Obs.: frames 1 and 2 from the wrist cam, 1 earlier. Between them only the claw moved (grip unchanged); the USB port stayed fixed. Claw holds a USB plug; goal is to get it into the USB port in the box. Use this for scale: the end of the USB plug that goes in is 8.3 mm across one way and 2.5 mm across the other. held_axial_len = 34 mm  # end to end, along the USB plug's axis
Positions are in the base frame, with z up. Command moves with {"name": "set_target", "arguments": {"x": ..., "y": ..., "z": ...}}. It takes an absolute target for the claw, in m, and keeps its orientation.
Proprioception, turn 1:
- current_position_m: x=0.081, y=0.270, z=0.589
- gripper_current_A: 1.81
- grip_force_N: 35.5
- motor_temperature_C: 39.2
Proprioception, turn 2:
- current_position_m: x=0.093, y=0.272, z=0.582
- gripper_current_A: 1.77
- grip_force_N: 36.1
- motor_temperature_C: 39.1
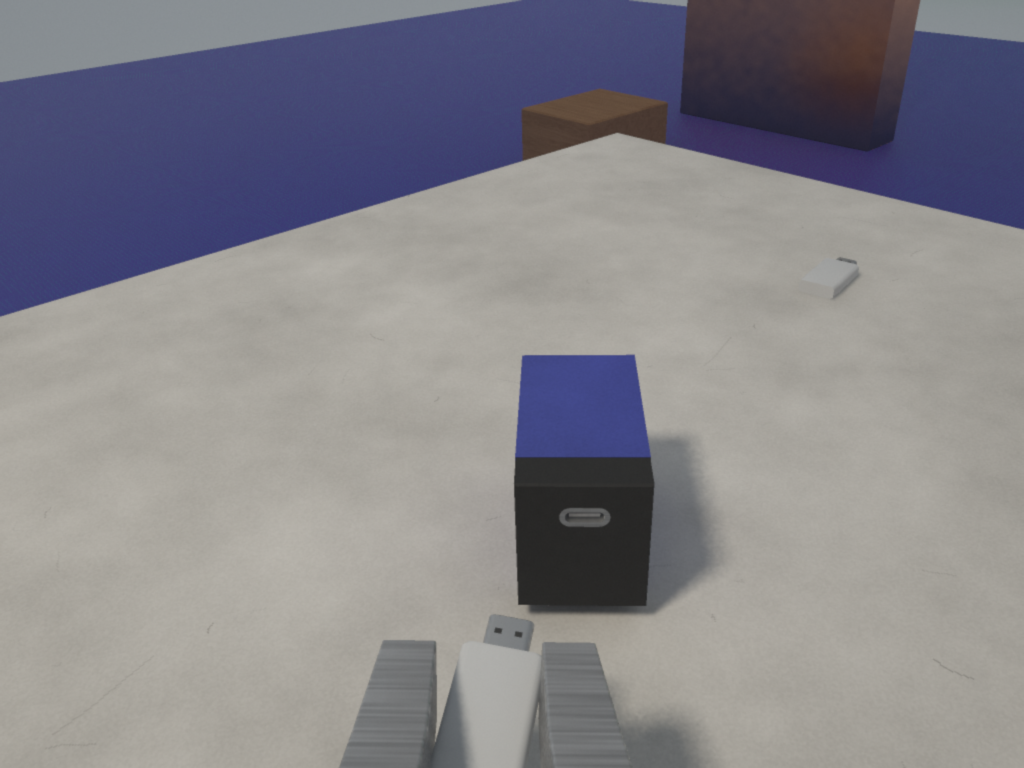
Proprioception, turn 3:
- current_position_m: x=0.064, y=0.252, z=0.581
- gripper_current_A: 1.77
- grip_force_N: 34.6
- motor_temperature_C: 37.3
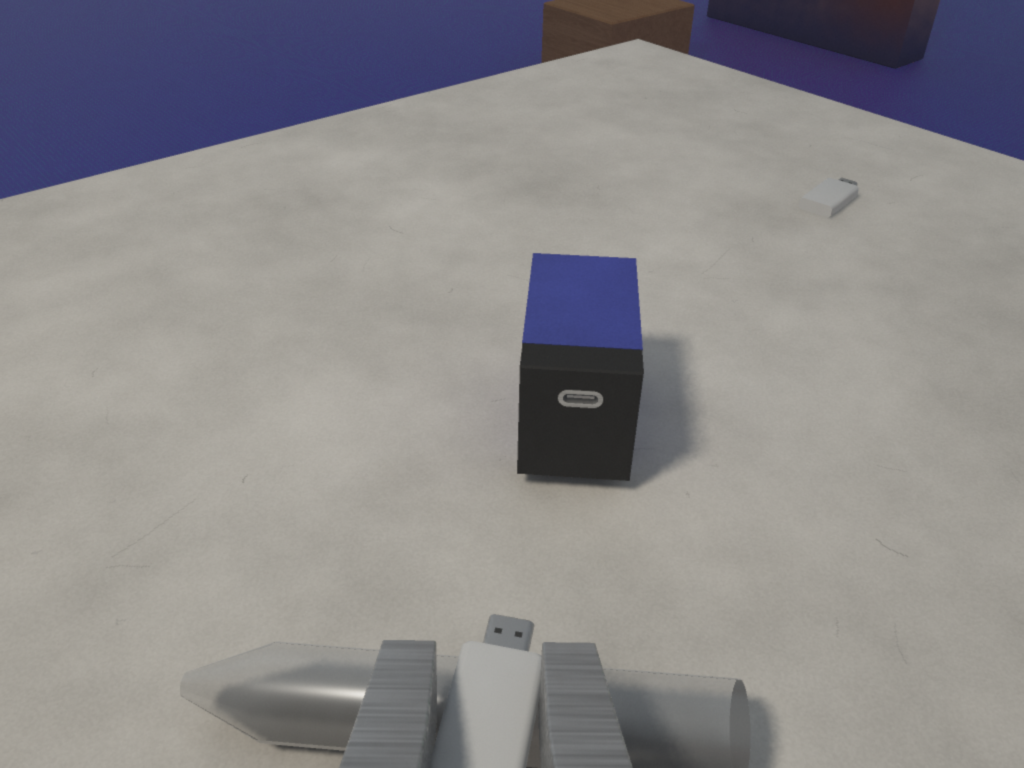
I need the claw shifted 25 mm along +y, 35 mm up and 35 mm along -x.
{"name": "set_target", "arguments": {"x": 0.029, "y": 0.277, "z": 0.616}}

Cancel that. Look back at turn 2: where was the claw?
x=0.093, y=0.272, z=0.582

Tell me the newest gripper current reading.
1.77 A

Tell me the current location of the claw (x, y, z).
x=0.064, y=0.252, z=0.581
